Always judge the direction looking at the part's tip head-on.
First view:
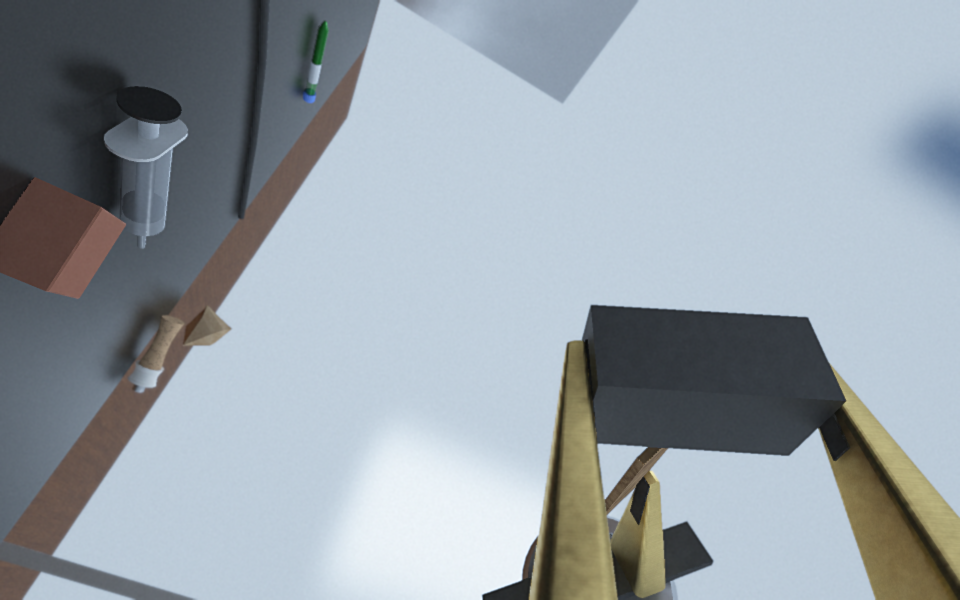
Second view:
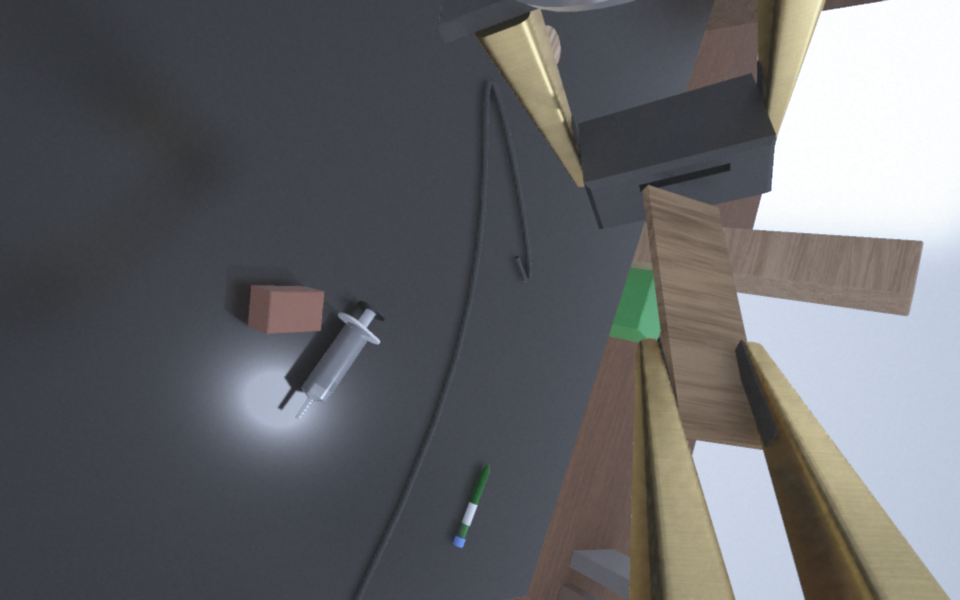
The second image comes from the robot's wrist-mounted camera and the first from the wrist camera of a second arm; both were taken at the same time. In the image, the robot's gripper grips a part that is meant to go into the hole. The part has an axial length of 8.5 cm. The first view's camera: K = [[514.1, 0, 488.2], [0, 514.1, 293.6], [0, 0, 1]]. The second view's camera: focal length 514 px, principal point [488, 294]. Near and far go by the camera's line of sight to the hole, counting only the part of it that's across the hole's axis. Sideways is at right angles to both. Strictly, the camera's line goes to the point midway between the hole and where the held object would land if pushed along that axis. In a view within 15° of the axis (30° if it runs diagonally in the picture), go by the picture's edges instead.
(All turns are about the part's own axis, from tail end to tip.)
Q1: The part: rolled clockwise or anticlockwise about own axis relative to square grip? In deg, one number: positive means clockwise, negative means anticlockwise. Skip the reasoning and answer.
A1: -22
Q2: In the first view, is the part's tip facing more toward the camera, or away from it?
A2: toward
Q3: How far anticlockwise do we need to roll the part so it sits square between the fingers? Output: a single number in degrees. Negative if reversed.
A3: -22
